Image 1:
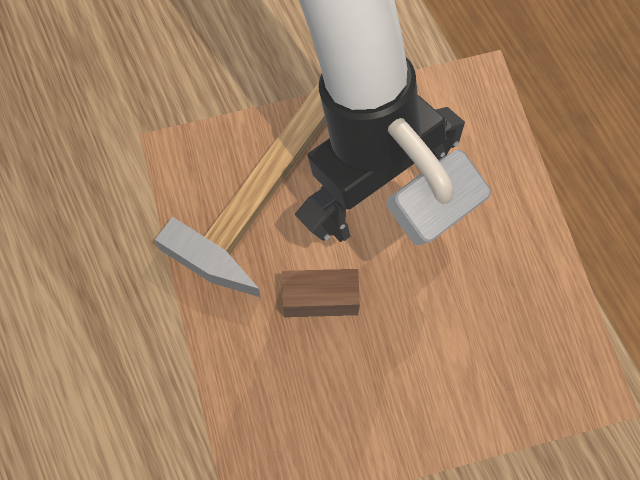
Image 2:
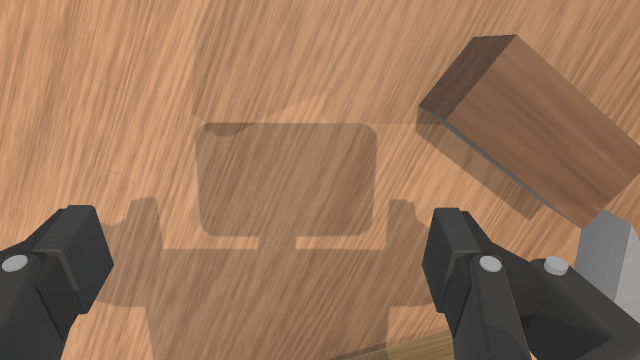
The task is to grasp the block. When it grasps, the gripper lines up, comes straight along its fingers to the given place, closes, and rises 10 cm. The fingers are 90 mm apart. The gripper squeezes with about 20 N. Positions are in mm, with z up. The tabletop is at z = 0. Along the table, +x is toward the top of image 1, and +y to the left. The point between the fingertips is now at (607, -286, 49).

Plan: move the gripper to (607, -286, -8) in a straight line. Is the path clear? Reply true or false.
false
